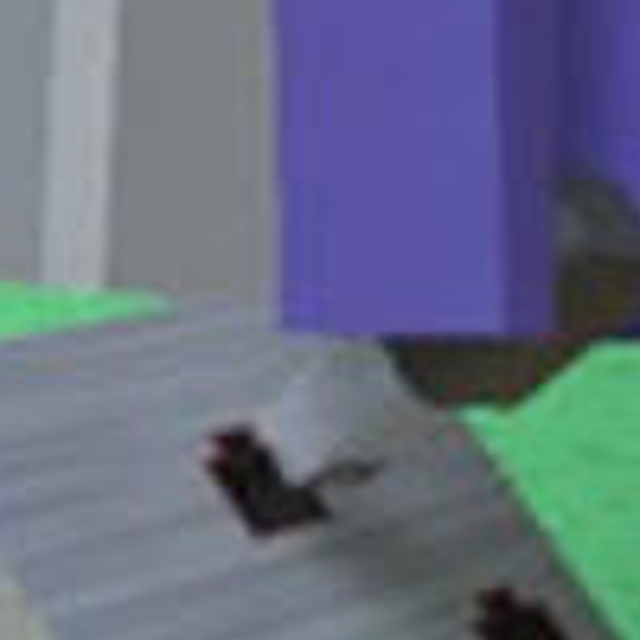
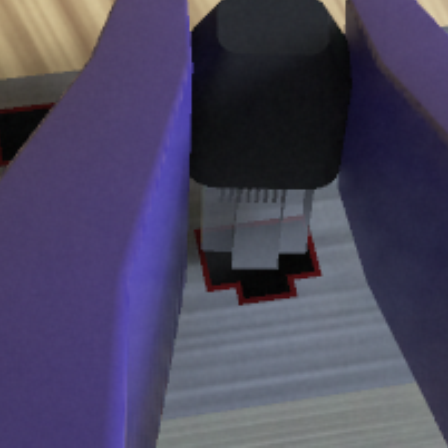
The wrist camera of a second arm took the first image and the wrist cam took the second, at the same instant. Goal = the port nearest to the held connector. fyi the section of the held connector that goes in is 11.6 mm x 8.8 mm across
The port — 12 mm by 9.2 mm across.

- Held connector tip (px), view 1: (314, 453)
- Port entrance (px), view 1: (268, 489)
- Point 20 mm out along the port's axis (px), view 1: (428, 346)
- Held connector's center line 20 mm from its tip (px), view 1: (481, 317)
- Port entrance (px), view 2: (257, 252)
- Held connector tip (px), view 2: (252, 228)
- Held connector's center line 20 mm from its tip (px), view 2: (263, 116)
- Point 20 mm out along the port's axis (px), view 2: (268, 151)
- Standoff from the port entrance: 5 mm
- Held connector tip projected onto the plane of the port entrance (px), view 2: (250, 253)
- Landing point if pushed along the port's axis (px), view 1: (274, 489)

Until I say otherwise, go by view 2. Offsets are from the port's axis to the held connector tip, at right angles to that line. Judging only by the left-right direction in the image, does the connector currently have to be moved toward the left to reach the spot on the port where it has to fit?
No

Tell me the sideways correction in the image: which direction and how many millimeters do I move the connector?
Right, 1 mm

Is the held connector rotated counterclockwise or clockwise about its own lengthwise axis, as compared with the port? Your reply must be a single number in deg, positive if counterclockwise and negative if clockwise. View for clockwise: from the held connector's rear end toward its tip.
-10.1

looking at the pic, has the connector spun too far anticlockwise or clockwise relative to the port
clockwise

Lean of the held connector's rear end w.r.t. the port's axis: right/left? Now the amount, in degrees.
Left, 0.3 deg

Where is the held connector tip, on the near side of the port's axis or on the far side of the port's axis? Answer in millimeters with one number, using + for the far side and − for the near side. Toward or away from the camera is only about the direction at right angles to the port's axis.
0

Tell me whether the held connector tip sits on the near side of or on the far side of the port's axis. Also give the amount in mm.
0 mm

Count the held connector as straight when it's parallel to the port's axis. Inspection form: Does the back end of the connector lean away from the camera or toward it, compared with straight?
The back end leans 2.6° away from the camera.

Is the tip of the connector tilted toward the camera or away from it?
toward
